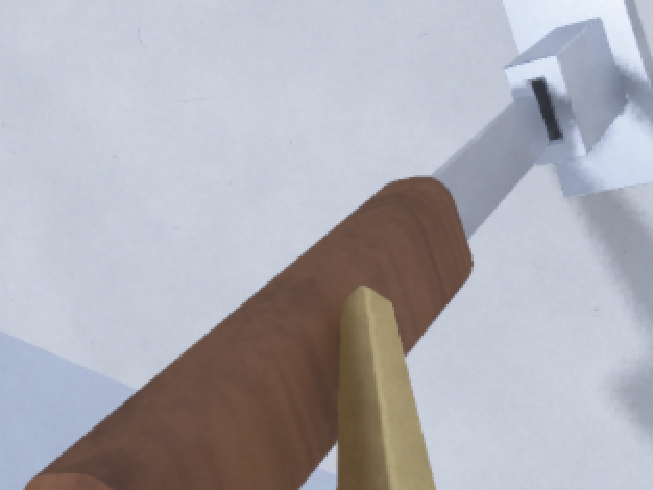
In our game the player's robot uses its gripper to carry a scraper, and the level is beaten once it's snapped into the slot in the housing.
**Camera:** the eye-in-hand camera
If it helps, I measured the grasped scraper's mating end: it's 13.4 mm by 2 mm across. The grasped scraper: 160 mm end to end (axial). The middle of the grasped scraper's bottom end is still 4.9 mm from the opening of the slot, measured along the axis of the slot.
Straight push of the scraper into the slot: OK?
Yes. It's lined up and straight, so guide it straight in.
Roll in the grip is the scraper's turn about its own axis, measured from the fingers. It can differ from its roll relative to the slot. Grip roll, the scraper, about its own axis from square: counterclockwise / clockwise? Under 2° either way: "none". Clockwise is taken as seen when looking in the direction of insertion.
clockwise
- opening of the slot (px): (545, 111)
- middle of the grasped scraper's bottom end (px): (539, 116)
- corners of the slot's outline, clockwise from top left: (529, 83), (542, 80), (560, 139), (548, 142)
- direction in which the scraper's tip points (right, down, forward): [0.46, -0.22, 0.86]
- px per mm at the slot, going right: 4.3
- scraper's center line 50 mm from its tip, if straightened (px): (466, 189)
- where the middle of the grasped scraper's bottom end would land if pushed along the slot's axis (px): (545, 110)
